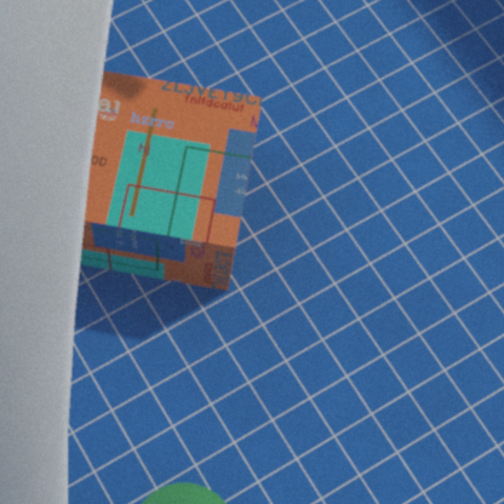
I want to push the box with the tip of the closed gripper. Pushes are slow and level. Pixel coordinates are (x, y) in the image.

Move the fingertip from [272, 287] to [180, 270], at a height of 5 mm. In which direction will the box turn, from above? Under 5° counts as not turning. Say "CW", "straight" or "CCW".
CW
